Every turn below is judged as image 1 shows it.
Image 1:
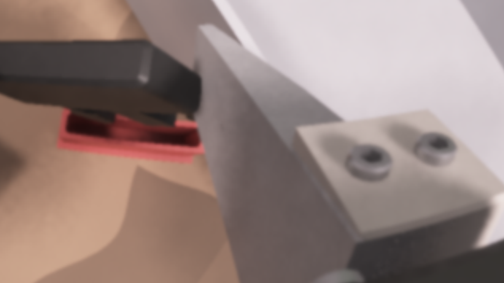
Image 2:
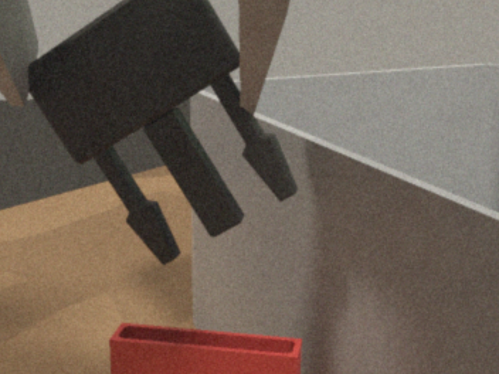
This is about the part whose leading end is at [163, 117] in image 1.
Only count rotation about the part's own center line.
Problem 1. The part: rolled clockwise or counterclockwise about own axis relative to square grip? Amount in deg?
12° clockwise
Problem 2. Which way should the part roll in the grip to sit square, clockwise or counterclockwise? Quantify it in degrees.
12° counterclockwise
